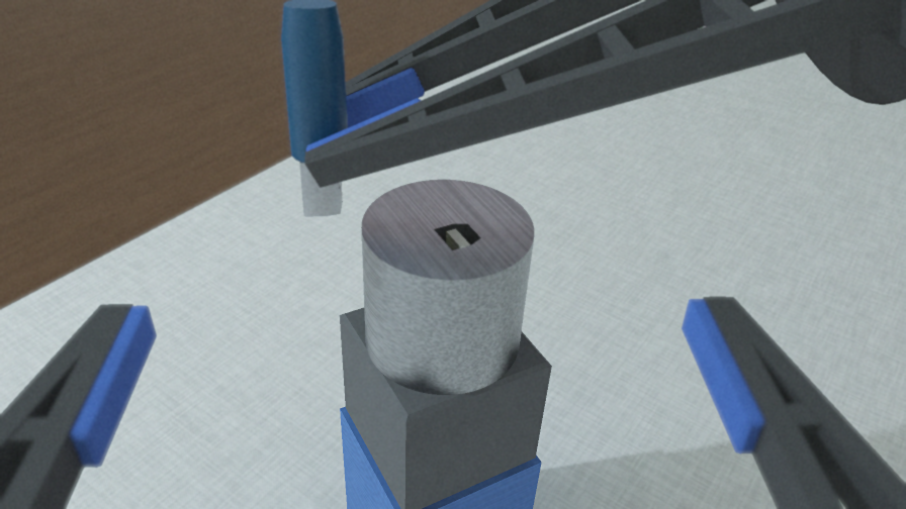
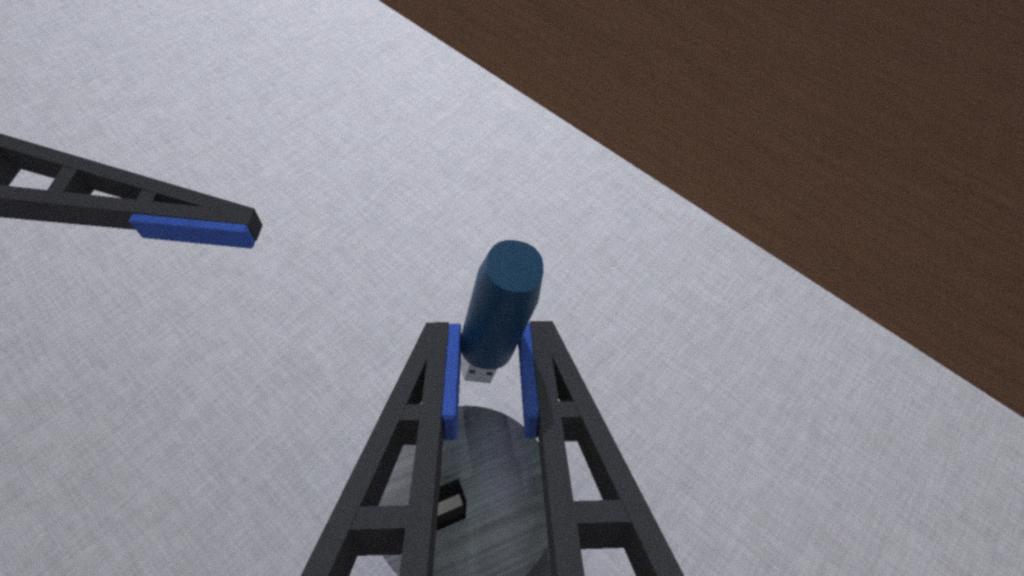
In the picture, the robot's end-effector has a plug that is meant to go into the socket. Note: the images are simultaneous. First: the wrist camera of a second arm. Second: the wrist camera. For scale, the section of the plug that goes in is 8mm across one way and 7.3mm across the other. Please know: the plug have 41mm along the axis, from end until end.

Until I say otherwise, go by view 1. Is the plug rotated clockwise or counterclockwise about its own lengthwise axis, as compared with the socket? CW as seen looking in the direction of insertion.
clockwise
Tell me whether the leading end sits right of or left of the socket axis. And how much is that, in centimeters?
left, 2.79 cm
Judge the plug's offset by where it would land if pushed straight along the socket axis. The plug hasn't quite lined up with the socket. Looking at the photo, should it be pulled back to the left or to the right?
It should be pulled back to the right.
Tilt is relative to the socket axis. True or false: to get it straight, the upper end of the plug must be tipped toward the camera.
True
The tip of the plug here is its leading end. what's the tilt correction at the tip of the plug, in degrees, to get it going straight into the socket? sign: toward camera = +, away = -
-9°
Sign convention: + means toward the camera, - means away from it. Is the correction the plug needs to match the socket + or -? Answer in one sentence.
The correction is +.
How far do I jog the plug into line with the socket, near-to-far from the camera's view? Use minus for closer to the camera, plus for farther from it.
-4.7 mm
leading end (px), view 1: (323, 208)
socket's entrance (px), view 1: (458, 235)
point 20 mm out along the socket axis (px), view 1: (463, 151)
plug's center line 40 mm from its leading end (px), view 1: (310, 9)
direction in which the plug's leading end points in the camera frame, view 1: [-0.02, 0.87, 0.48]
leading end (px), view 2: (478, 366)
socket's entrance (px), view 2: (445, 505)
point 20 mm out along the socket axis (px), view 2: (437, 485)
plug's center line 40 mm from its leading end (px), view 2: (514, 268)
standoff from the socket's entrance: 0.35 cm
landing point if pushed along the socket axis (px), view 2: (478, 372)
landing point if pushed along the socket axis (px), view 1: (324, 222)
